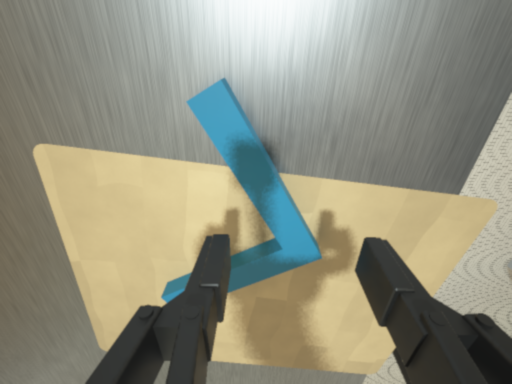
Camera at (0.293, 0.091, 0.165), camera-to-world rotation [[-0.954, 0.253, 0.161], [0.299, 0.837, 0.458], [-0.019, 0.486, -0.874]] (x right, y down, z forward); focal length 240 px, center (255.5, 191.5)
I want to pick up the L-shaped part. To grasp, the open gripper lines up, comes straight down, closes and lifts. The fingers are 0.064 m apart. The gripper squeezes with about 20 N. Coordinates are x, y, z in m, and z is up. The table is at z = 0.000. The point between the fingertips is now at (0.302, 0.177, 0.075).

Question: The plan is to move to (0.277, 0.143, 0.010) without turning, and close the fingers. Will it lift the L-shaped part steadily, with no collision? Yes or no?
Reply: No

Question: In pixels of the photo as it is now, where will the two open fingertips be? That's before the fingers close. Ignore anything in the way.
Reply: (258, 137) and (356, 139)

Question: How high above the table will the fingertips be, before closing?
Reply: 0.010 m

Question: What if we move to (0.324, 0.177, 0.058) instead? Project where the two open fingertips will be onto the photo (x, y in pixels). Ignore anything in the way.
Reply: (198, 238) and (308, 241)

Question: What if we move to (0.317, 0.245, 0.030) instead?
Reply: (248, 277) and (327, 279)

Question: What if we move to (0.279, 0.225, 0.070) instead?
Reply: (294, 295) and (401, 297)

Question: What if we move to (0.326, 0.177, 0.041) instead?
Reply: (200, 222) and (300, 225)
